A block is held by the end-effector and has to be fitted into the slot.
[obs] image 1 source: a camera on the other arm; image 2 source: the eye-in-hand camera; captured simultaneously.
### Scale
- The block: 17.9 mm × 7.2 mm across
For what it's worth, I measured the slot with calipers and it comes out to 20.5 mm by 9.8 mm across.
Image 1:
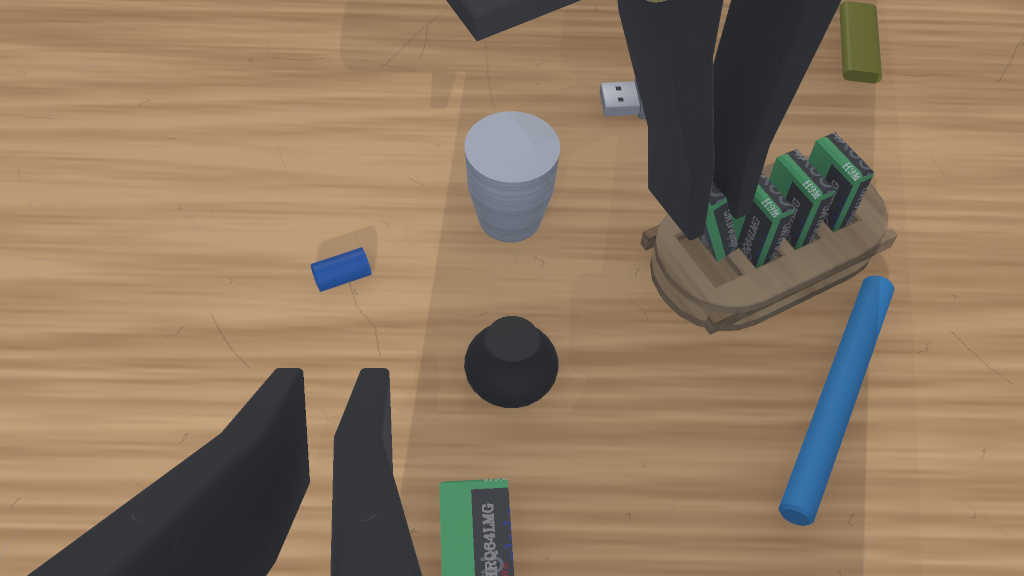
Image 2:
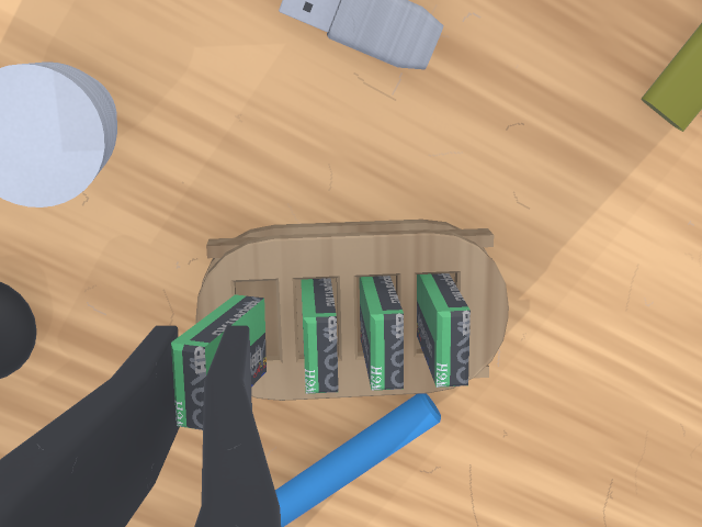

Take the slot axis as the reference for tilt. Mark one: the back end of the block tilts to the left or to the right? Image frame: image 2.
left
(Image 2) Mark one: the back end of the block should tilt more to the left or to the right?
right
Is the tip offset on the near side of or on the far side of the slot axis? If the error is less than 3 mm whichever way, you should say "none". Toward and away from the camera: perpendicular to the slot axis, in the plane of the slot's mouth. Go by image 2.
none
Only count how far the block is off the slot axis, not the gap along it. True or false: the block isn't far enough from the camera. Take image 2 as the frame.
True
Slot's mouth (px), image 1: (709, 254)
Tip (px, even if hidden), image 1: (710, 234)
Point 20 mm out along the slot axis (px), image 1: (723, 211)
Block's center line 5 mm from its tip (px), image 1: (708, 226)
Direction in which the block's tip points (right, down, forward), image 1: [0.30, 0.40, 0.87]
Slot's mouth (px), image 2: (257, 322)
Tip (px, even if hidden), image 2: (252, 331)
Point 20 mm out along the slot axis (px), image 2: (253, 357)
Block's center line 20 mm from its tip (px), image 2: (213, 366)
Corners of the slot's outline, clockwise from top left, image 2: (234, 283), (275, 281), (279, 361), (239, 363)
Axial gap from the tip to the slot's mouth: 8.6 mm
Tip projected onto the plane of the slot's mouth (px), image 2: (254, 318)
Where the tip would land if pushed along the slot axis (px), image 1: (705, 252)
